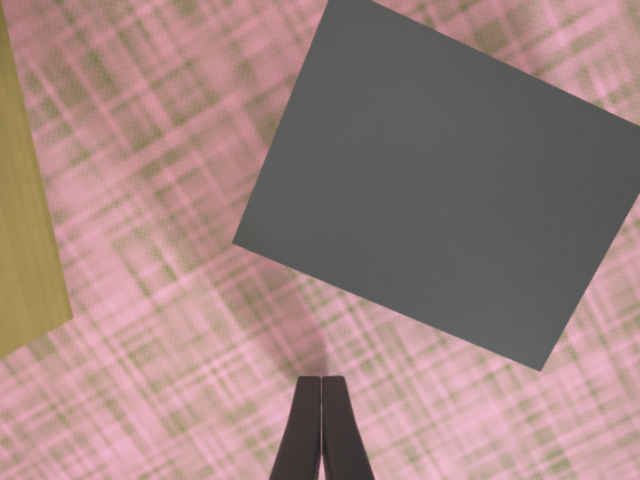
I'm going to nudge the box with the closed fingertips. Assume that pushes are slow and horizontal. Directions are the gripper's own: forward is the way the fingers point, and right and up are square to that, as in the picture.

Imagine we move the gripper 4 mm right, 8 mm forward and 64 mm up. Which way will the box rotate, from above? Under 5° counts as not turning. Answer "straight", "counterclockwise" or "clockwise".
clockwise

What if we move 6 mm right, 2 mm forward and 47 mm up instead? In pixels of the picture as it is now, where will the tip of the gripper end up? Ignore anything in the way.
[337, 272]

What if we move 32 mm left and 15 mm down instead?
[235, 427]

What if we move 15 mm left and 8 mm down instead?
[281, 411]

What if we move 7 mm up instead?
[321, 378]
